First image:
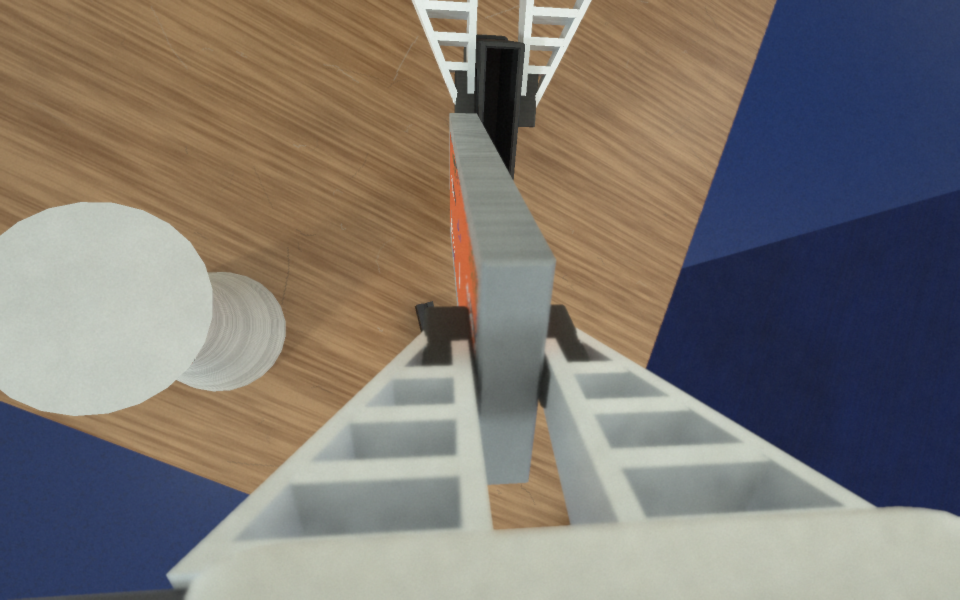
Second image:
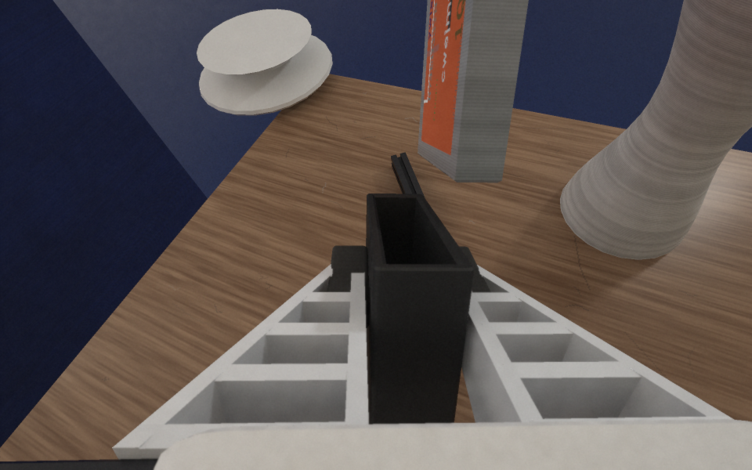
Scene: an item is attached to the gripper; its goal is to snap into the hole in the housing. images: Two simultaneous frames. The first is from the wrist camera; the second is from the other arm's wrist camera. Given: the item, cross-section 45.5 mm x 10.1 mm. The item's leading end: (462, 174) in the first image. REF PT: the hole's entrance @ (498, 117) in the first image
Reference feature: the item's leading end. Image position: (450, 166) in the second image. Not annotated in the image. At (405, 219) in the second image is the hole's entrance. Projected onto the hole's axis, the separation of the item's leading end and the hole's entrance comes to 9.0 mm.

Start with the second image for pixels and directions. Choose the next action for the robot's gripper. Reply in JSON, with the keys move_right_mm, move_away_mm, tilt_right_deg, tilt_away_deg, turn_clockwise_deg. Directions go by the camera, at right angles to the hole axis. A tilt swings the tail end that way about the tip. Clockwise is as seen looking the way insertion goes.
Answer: {"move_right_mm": -9.8, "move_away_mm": -22.7, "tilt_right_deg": 0, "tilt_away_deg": 0, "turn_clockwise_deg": 1}
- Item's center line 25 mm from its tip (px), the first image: (466, 193)
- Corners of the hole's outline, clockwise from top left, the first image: (487, 47), (518, 49), (508, 177), (480, 177)
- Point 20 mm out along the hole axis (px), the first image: (505, 126)
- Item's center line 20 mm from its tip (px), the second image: (458, 85)
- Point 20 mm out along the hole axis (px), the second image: (410, 126)
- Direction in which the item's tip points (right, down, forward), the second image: [-0.02, 0.94, 0.35]
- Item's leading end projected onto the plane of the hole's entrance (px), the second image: (447, 198)
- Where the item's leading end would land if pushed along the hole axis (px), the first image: (461, 168)
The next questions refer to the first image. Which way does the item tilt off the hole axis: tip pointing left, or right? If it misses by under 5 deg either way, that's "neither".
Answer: neither
